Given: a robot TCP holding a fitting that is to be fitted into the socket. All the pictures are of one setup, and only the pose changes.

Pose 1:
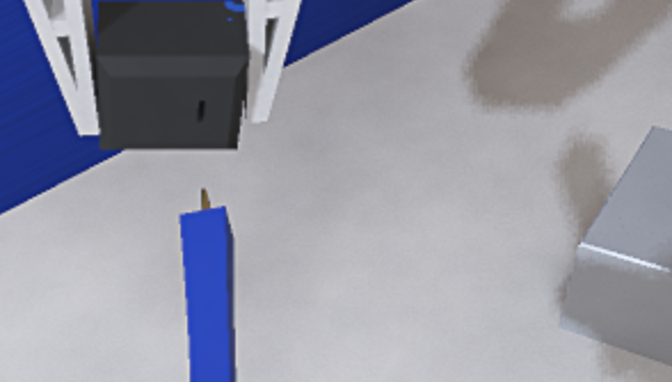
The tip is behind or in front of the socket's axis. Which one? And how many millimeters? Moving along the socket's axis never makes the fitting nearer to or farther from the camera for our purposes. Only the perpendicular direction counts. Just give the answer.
behind, 3.3 mm

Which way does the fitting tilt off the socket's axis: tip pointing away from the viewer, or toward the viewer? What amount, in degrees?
0 deg
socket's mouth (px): [201, 111]

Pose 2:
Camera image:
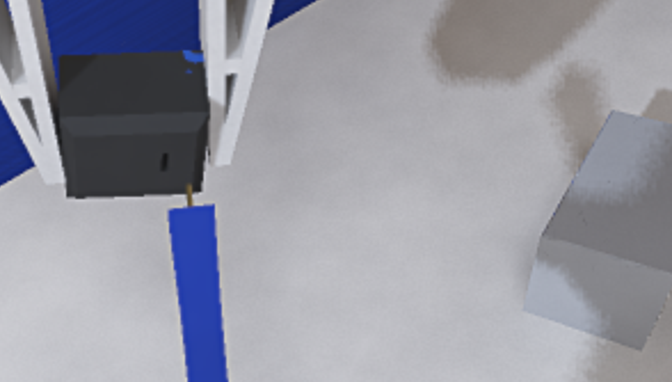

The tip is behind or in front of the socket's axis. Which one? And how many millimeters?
in front, 3.9 mm

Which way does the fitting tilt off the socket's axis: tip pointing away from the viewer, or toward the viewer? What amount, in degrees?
away, 3 deg
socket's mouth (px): [164, 162]

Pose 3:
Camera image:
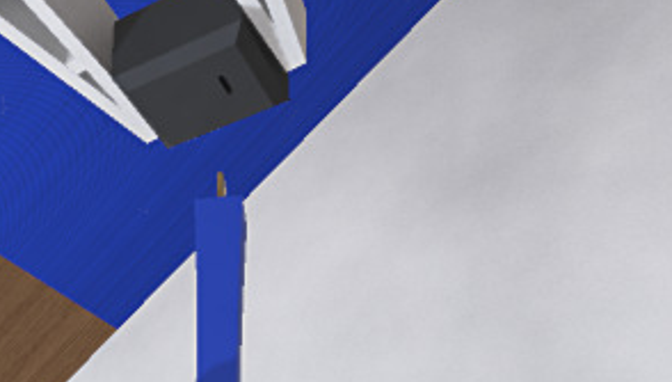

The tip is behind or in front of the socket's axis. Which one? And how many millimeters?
in front, 1.9 mm

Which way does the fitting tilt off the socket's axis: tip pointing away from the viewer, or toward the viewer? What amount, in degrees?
toward, 2 deg
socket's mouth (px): [225, 85]

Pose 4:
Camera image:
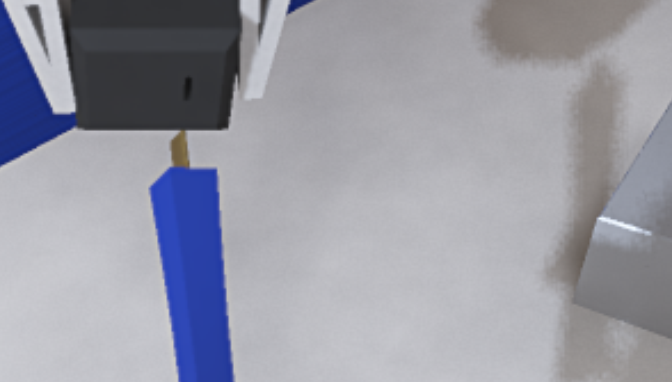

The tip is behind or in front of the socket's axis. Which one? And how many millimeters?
in front, 2.1 mm

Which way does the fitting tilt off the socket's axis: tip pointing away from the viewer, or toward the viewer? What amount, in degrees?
toward, 21 deg
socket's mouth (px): [187, 89]

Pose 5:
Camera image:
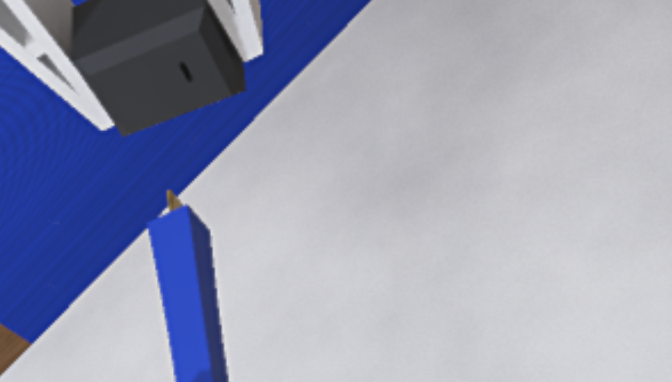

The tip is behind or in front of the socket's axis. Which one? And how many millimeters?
behind, 2.5 mm

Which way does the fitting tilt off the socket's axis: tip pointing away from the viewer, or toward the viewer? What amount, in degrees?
away, 2 deg
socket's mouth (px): [186, 72]

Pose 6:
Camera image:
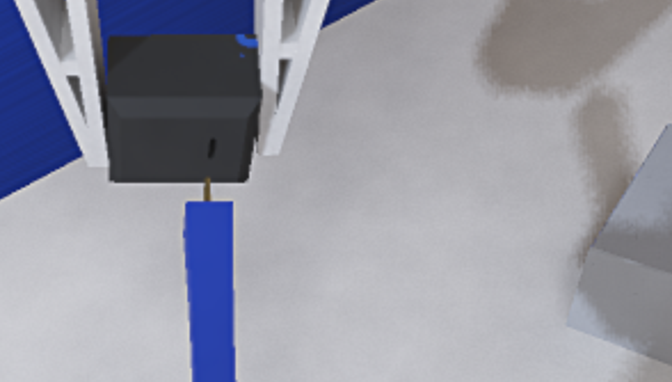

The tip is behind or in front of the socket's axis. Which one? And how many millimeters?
in front, 1.8 mm

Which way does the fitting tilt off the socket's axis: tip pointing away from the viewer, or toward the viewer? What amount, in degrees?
0 deg
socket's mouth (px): [212, 148]

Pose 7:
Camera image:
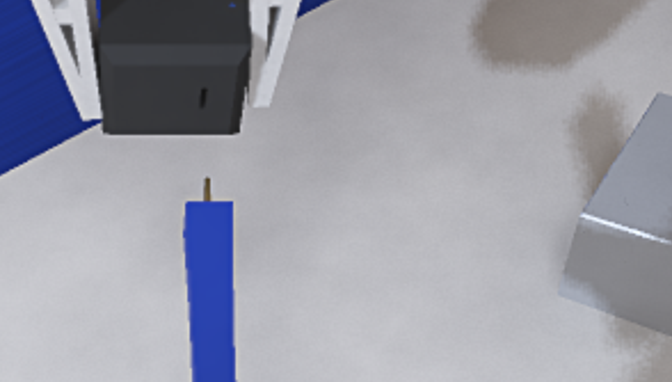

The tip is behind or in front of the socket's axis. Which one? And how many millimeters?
0.0 mm

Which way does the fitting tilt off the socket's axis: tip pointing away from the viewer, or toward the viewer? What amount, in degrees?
0 deg
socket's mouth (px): [203, 98]

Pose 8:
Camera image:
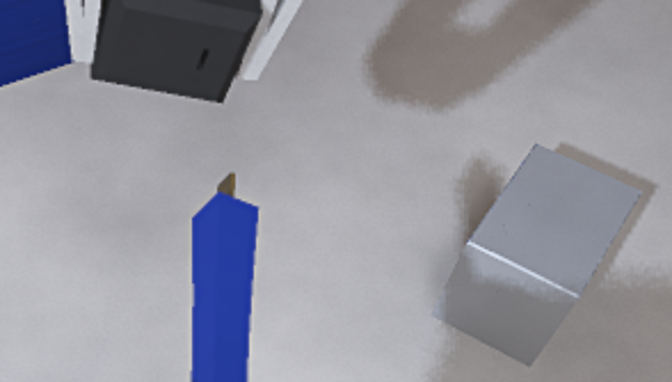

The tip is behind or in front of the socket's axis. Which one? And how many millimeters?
behind, 1.0 mm

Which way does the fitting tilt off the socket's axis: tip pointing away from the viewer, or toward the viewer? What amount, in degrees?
toward, 2 deg
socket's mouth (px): [202, 59]
